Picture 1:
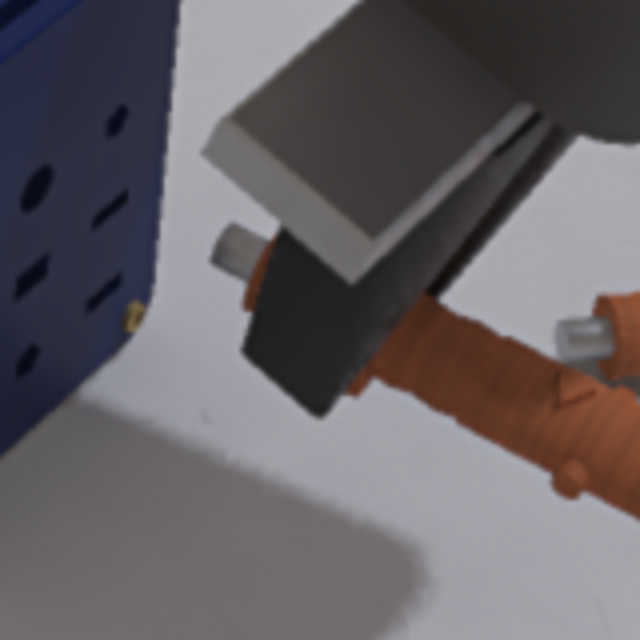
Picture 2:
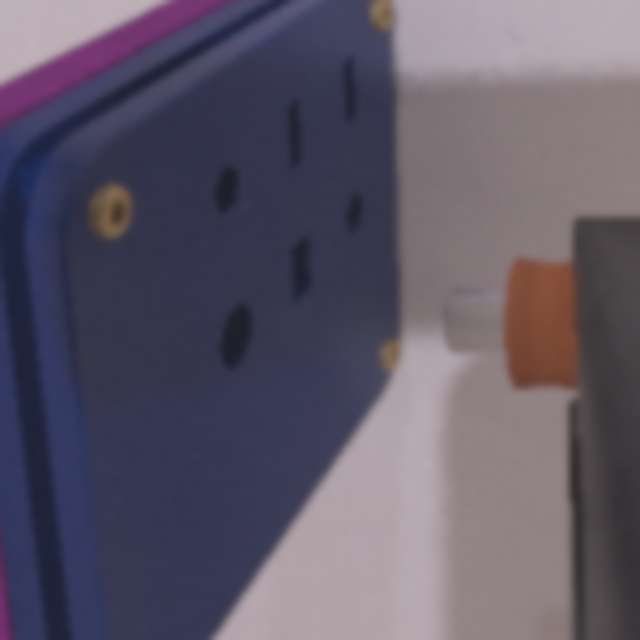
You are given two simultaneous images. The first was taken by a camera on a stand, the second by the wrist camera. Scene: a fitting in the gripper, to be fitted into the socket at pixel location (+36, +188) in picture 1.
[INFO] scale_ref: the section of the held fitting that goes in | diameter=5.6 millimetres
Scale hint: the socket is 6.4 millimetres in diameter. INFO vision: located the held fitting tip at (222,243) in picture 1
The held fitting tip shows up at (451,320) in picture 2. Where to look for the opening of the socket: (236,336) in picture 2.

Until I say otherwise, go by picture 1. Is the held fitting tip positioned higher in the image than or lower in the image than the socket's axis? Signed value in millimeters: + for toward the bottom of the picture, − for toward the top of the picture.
-4.9
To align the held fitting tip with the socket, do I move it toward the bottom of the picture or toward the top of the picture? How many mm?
Down, 4.9 mm
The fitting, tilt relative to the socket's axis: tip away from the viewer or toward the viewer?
Toward
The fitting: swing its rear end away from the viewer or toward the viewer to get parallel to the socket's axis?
Toward
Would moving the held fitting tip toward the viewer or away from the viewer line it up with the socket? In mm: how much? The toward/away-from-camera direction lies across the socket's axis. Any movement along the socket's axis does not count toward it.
Toward, 3.7 mm
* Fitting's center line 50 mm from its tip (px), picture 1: (614,448)
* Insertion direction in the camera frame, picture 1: [-0.78, -0.45, 0.43]
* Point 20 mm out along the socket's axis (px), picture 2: (432,374)
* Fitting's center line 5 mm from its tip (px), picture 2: (506,322)
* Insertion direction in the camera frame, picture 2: [-0.93, -0.08, 0.34]
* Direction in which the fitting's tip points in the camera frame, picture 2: [-0.95, 0.04, 0.30]
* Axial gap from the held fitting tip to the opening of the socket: 22.0 mm
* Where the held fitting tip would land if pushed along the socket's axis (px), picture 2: (230,281)
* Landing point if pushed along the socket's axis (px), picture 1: (69,158)
